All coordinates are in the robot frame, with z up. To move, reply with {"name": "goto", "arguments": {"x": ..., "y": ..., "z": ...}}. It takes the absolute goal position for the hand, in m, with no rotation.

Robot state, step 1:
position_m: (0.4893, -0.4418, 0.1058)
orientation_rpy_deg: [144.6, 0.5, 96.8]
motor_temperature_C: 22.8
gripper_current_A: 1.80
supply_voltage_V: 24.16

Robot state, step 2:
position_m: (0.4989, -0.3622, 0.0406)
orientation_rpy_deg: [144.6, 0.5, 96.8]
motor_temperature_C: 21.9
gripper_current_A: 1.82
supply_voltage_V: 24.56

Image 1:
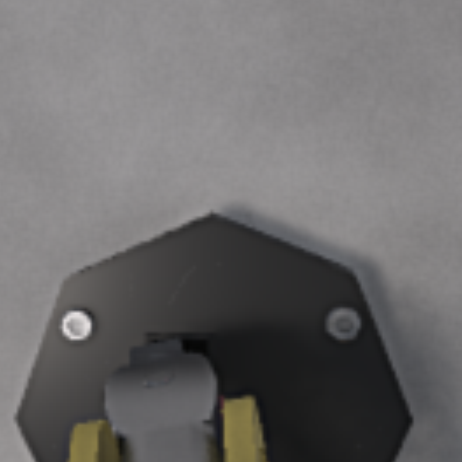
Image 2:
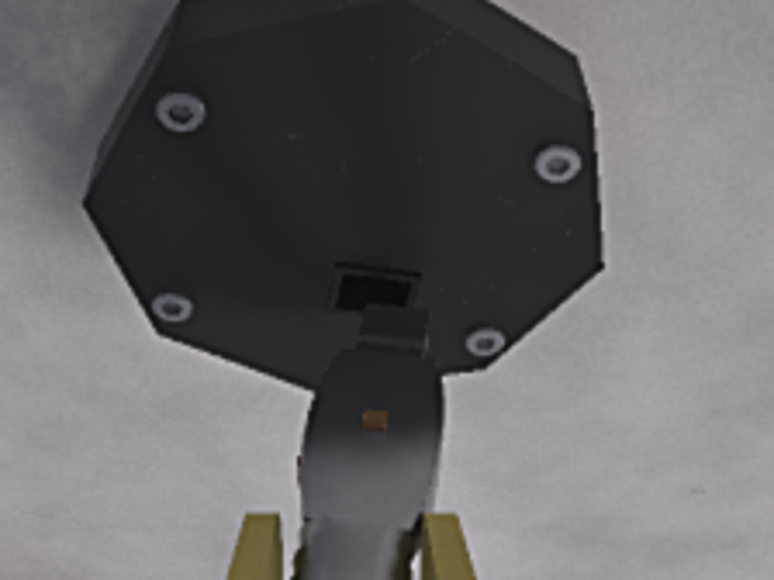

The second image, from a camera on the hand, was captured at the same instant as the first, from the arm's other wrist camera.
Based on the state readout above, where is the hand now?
(0.4989, -0.3622, 0.0406)
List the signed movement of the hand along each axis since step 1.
(0.0096, 0.0796, -0.0652)
